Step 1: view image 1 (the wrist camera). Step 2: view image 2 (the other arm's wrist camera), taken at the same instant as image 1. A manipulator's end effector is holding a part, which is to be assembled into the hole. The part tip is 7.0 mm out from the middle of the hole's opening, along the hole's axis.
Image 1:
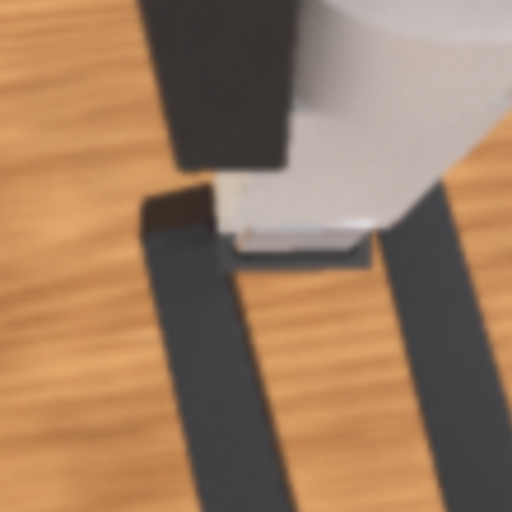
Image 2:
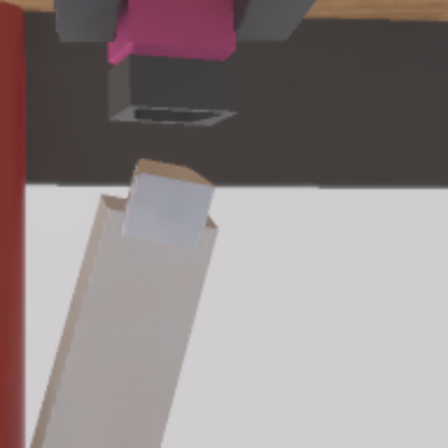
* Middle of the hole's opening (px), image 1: (294, 220)
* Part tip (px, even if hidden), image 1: (292, 215)
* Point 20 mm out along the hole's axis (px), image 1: (305, 283)
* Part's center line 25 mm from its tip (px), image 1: (344, 144)
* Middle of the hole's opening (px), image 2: (172, 116)
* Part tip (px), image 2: (170, 171)
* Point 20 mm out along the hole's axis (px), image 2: (176, 270)
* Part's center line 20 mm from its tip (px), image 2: (133, 307)
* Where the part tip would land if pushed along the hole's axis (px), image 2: (169, 119)
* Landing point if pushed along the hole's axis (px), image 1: (289, 196)
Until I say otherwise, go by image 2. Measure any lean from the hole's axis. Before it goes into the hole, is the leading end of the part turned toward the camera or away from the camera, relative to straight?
toward
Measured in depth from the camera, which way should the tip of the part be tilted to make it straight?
Away from the camera
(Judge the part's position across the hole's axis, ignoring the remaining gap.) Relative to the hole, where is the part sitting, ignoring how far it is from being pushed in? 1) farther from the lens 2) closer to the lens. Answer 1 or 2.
1
